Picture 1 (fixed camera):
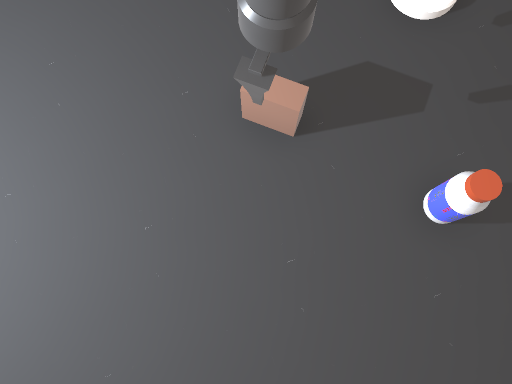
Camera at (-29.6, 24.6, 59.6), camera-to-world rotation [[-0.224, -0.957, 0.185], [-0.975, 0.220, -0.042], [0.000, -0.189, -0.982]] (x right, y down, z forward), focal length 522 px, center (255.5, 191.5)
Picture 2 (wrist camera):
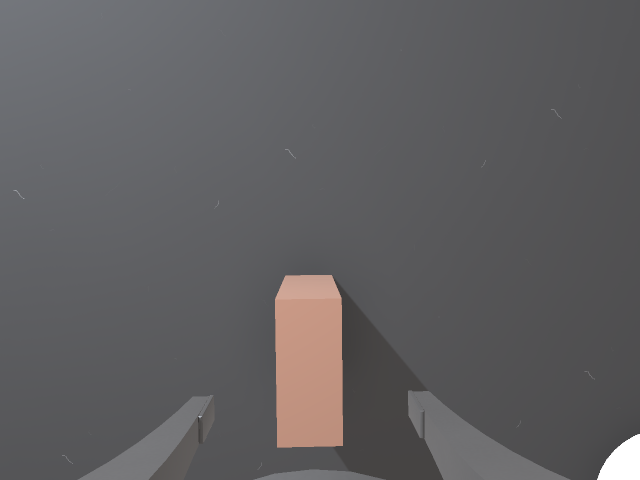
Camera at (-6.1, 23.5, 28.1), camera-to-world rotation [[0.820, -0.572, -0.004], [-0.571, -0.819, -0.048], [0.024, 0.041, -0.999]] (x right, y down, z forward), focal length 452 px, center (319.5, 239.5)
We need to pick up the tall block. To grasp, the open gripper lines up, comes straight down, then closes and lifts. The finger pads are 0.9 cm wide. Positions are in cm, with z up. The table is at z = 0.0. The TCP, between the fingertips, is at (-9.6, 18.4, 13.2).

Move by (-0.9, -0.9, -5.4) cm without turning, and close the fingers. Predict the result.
It's held firmly, and lifts cleanly.

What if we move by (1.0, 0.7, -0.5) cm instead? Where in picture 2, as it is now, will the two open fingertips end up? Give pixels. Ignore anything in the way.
(229, 369) and (417, 365)
